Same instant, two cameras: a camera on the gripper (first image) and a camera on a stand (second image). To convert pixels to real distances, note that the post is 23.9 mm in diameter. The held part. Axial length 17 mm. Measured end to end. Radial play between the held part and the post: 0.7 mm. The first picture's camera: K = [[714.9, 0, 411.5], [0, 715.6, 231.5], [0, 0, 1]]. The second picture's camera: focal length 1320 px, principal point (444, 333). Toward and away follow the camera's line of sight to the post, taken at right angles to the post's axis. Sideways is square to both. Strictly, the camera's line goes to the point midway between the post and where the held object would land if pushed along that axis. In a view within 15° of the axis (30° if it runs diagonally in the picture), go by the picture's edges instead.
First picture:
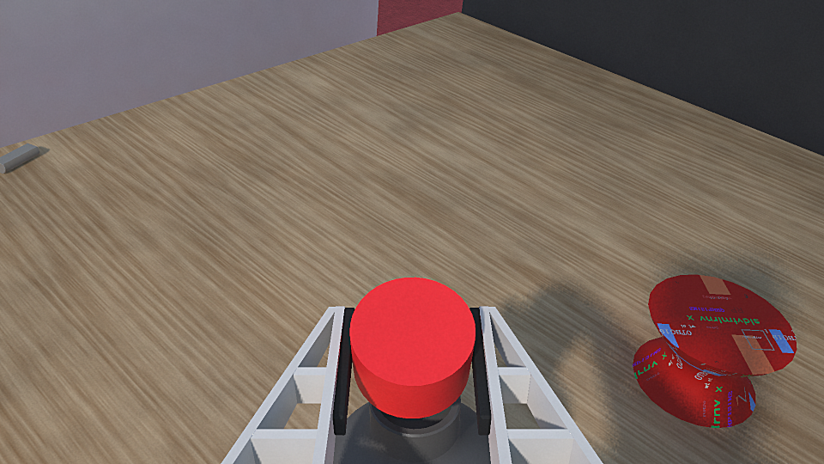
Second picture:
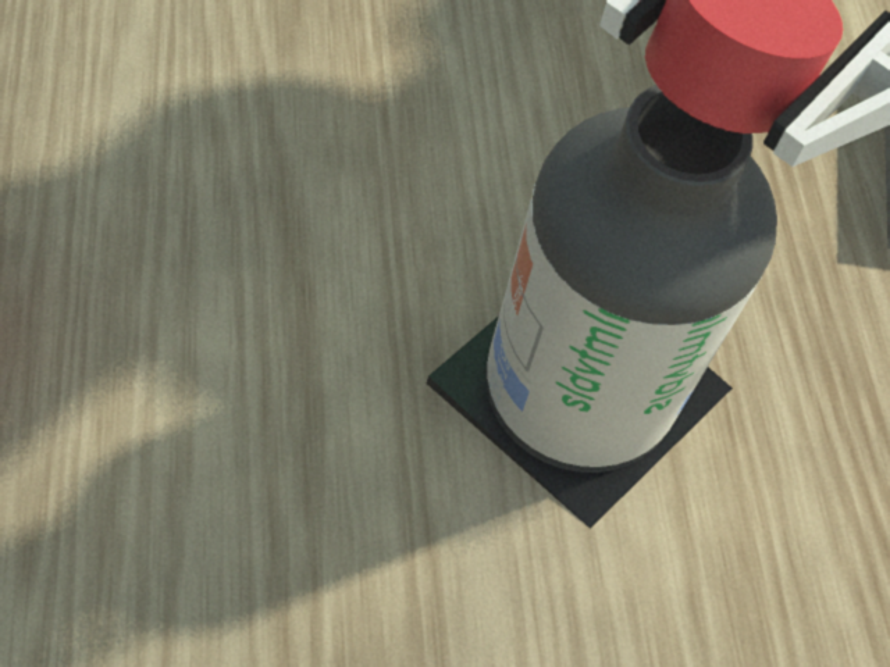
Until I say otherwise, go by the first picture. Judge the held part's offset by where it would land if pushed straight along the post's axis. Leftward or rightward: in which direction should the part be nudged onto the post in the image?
Rightward

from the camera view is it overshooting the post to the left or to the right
to the left

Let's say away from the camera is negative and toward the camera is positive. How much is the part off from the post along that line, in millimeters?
+1.7 mm

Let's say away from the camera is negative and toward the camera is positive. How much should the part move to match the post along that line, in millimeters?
-1.7 mm

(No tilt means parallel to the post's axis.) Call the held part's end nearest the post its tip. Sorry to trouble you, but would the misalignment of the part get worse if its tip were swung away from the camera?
Yes

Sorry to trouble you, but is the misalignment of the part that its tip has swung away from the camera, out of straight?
Yes

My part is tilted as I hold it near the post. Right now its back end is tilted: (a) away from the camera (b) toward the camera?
b
